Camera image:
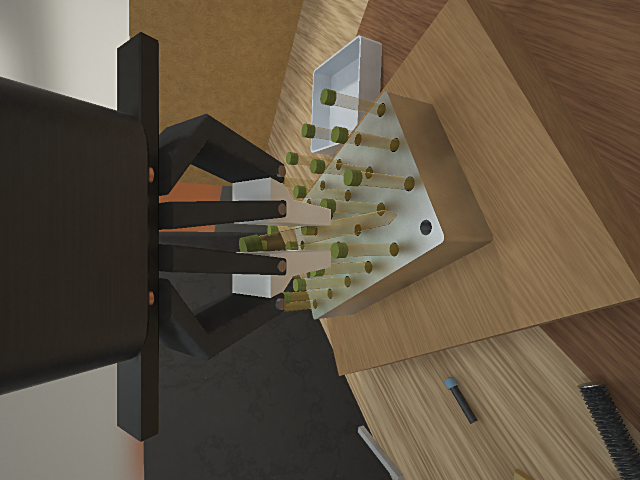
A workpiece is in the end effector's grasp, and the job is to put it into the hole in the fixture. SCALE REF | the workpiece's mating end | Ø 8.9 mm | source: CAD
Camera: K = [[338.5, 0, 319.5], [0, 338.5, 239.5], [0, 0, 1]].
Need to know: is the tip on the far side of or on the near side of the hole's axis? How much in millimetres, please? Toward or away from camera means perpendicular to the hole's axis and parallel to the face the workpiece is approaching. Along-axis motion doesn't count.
near side, 10.4 mm

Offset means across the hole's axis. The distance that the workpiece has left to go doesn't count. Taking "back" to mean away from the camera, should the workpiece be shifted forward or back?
back

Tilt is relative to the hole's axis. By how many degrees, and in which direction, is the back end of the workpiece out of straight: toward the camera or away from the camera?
2°, toward the camera

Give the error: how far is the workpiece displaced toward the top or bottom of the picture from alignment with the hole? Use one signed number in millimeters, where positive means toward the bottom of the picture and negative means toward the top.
-7.1 mm

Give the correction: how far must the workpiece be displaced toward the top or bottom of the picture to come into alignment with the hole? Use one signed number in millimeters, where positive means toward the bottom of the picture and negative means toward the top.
+7.1 mm

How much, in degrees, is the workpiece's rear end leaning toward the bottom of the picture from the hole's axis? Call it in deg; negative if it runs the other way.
+11
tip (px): (396, 215)
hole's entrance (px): (425, 227)
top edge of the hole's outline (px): (426, 219)
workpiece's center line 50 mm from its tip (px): (325, 230)
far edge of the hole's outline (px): (420, 227)
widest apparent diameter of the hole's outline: 16 px
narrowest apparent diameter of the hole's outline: 12 px
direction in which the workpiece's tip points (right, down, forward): [0.85, -0.20, 0.49]
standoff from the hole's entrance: 35.9 mm
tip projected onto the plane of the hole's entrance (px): (438, 217)
